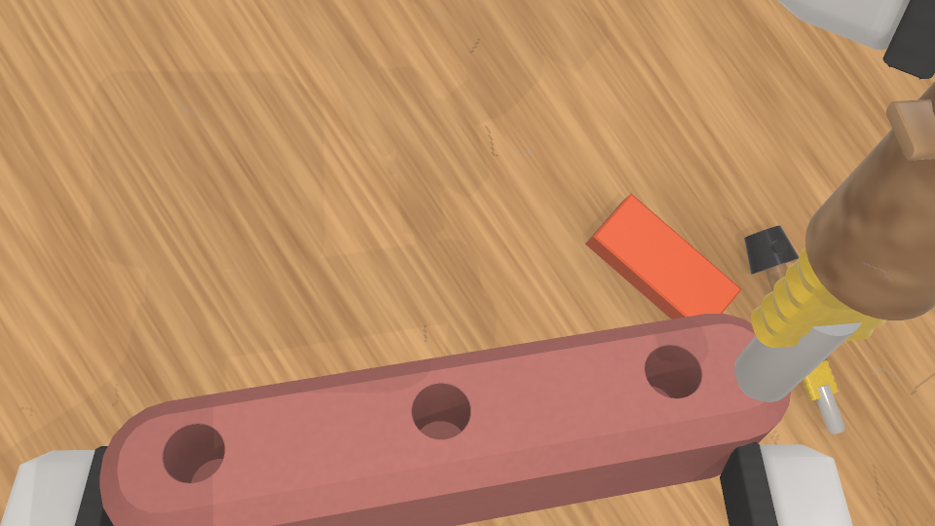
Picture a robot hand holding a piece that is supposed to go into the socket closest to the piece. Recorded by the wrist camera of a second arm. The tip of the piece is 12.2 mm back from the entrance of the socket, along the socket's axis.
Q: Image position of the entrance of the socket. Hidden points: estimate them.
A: [673, 371]

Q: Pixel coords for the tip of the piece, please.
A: [757, 380]

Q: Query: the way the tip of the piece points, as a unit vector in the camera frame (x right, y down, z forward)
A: [-0.09, 0.49, 0.87]

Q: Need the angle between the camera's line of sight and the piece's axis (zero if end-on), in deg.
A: 31 deg

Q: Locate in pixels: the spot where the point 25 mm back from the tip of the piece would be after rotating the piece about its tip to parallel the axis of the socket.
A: [886, 226]

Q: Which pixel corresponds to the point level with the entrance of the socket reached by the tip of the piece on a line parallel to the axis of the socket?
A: [717, 427]

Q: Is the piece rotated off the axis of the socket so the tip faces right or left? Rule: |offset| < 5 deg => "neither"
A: neither

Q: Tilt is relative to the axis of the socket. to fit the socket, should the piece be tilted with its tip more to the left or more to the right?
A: right

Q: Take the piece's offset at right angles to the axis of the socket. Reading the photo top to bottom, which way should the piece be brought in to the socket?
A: Toward the top

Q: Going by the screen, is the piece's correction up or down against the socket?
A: The correction is up on the screen.

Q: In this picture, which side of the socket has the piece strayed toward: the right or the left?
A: It has strayed toward the right.

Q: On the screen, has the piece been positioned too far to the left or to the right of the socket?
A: It has been positioned too far to the right.
